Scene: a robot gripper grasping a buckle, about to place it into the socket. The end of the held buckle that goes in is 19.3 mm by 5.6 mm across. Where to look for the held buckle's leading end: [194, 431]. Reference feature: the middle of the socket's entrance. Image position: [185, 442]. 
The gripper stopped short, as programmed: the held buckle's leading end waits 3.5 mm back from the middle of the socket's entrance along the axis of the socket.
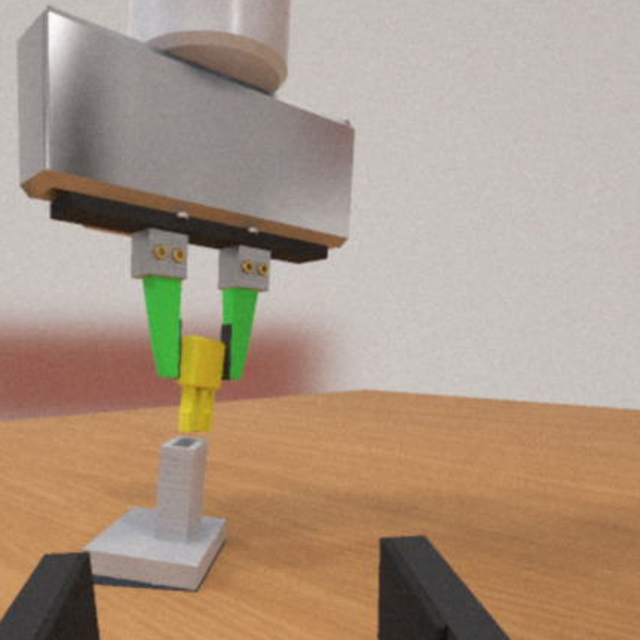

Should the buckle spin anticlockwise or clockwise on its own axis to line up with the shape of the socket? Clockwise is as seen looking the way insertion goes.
Anticlockwise
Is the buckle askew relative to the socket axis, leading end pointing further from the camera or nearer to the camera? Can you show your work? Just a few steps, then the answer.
If it were straight, the buckle would be seen about 81° from end-on
It's seen about 86° from end-on
Its rear end leans 86 - 81 = 5° further from the camera, so its leading end points nearer to the camera
Answer: Nearer
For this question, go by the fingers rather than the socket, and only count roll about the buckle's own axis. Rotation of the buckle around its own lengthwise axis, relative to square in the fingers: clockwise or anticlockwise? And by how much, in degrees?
24° anticlockwise
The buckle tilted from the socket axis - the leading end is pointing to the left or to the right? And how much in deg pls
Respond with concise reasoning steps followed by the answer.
Leading end at [194, 431]
30 mm back along its center line: [202, 359]
If it were straight, that would be at [200, 359]
The difference has a component of 2.0 px to the right
At about 2.42 px/mm, that's 2.0 / 2.42 = 0.8 mm
Its rear end leans asin(0.8 / 30) = 2° that way, so its leading end points to the left
Answer: 2° left
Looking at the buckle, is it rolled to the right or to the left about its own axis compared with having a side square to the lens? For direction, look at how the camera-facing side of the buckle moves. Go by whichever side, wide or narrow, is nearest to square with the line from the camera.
Left
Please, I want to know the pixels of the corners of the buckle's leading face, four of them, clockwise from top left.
[177, 430], [199, 430], [210, 432], [189, 432]
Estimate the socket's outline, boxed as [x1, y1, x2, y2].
[170, 437, 199, 447]
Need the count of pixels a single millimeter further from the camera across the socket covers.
0.4
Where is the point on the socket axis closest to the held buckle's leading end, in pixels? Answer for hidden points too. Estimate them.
[185, 434]
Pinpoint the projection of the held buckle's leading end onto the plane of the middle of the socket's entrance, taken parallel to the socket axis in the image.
[194, 439]
